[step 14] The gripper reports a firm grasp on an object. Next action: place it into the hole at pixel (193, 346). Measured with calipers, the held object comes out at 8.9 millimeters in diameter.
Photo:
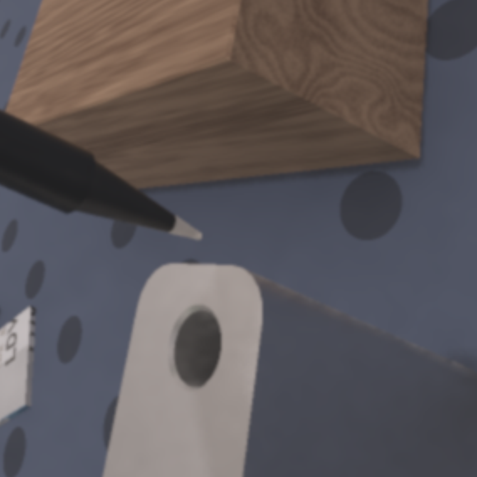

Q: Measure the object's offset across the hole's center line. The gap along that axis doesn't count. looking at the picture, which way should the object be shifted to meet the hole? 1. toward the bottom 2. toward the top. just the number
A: 1

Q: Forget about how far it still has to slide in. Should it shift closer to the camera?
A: No

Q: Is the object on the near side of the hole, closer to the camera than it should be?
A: Yes

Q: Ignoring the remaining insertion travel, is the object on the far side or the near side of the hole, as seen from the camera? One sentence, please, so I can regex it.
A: It is on the near side.
